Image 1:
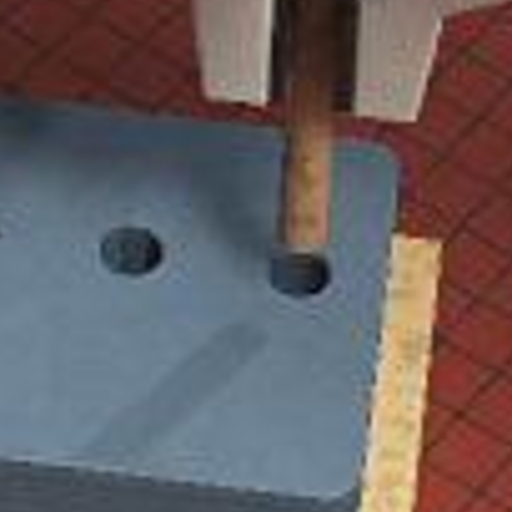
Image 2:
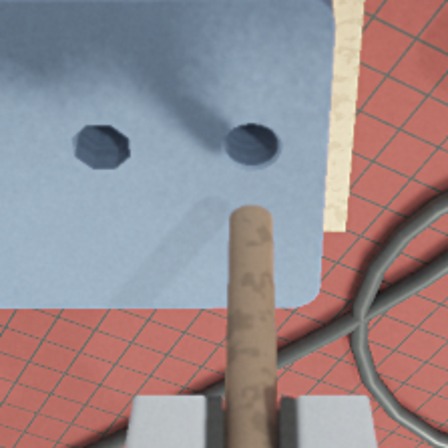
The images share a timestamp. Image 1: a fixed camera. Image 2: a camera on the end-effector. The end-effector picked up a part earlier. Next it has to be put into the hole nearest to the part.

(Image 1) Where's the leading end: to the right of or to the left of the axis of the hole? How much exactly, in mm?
0 mm

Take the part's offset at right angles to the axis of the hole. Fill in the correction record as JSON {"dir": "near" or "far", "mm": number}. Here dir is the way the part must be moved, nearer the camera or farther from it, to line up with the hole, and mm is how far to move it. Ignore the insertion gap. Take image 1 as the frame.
{"dir": "far", "mm": 4}

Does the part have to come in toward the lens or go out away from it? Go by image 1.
out
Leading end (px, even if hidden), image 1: [299, 239]
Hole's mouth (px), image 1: [298, 271]
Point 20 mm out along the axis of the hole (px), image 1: [308, 158]
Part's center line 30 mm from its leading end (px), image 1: [315, 63]
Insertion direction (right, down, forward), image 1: [-0.05, 0.74, 0.67]
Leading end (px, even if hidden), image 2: [251, 216]
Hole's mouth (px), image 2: [251, 147]
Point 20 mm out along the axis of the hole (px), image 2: [251, 251]
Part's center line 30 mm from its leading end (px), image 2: [251, 405]
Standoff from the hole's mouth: 10 mm
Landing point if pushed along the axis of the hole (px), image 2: [251, 167]
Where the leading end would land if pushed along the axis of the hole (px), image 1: [295, 294]

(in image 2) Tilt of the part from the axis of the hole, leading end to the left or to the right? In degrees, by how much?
0°
